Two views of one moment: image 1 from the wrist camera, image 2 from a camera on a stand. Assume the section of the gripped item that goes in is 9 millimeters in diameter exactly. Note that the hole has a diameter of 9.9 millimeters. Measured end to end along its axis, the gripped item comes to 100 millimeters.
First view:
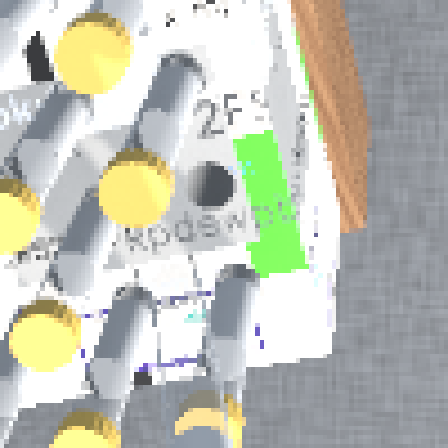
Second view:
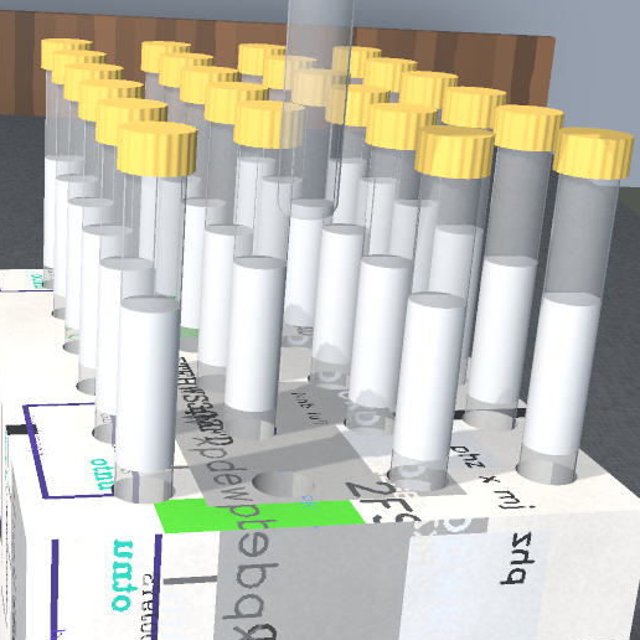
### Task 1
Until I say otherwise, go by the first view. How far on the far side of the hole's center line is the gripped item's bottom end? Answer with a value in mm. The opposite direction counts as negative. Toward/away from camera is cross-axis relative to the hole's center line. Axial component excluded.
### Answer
-0.1

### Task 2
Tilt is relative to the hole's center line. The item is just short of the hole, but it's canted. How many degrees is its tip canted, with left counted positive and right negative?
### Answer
+11.5°

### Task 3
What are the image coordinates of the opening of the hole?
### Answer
(209, 185)

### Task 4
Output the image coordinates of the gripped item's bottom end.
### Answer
(175, 285)

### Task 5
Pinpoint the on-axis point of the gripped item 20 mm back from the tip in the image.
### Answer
(184, 344)

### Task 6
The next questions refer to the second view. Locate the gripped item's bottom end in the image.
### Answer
(307, 208)

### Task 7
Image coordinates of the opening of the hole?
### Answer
(283, 483)

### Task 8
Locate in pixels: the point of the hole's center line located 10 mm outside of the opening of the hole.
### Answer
(288, 424)

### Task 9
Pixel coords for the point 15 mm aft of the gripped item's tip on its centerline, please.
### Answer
(314, 111)

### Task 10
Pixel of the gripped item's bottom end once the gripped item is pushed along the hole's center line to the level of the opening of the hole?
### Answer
(285, 481)

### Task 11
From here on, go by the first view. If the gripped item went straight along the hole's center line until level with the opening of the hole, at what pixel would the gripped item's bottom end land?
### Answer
(204, 183)
